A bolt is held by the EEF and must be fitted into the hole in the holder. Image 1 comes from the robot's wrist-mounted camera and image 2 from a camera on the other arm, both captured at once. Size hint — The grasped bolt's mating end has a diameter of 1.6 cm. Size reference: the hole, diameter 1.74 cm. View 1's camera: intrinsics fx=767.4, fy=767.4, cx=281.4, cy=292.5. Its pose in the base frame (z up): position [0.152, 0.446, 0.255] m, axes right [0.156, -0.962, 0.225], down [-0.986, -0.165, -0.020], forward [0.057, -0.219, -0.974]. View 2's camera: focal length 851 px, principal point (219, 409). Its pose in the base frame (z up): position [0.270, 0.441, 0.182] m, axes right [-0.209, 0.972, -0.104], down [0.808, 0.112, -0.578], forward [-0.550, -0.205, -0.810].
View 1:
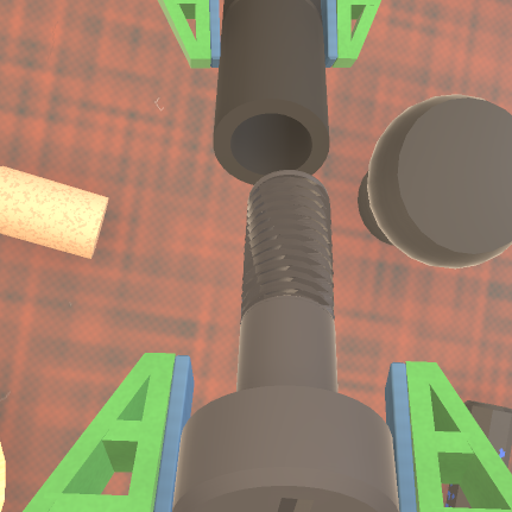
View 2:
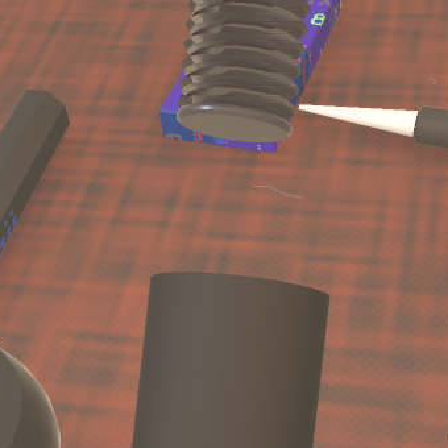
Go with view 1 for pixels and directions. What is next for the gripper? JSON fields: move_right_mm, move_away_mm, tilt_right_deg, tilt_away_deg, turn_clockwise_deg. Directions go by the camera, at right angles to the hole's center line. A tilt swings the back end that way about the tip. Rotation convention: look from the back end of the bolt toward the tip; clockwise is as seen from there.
{"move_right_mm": -3.5, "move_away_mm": 4.4, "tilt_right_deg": 1, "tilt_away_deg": 5, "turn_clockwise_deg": 0}
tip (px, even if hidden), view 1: (288, 200)
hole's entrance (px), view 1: (271, 145)
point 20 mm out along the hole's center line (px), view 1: (270, 214)
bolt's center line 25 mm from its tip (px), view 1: (287, 296)
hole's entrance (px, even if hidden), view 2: (240, 288)
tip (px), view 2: (233, 128)
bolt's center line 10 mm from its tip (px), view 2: (243, 51)
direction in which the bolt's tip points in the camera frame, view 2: [-0.13, 0.99, 0.10]
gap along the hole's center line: 0.0202 m
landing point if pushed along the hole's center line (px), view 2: (216, 281)
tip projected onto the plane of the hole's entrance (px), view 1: (288, 129)
